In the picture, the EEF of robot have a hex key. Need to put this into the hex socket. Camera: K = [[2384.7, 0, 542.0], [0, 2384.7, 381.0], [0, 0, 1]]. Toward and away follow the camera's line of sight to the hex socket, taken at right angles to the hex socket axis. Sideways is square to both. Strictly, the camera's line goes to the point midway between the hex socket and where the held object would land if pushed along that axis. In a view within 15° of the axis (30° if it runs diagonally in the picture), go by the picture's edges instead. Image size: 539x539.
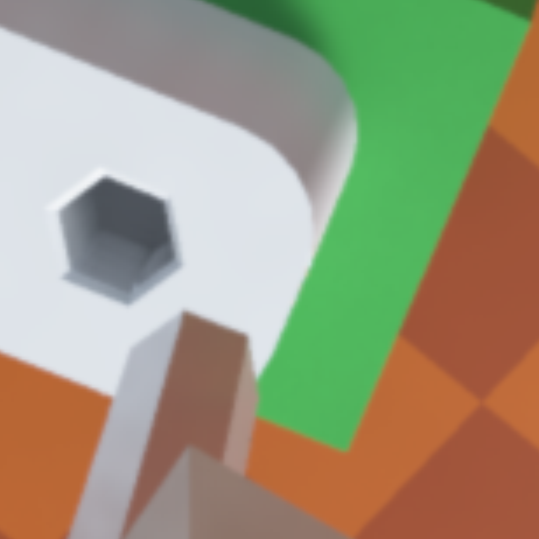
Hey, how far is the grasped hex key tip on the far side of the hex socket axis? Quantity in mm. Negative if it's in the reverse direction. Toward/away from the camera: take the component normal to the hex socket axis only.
-7
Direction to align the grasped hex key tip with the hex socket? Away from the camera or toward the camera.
Away
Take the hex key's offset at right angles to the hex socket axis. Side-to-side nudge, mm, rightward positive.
-9 mm
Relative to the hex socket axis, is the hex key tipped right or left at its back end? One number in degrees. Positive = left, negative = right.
-5
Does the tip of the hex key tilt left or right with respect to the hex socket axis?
Left
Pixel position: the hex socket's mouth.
(114, 237)
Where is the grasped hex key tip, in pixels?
(195, 369)
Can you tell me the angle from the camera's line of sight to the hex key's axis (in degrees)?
24
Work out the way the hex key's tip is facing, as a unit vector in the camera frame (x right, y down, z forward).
[-0.04, -0.39, 0.92]
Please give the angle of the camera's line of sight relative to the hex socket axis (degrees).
23
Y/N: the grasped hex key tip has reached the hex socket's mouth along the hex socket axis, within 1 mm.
No
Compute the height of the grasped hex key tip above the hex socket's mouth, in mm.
27
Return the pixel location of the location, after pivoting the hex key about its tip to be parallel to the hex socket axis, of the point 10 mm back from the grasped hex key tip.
(160, 439)
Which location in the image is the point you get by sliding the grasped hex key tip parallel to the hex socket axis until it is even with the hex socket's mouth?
(270, 219)
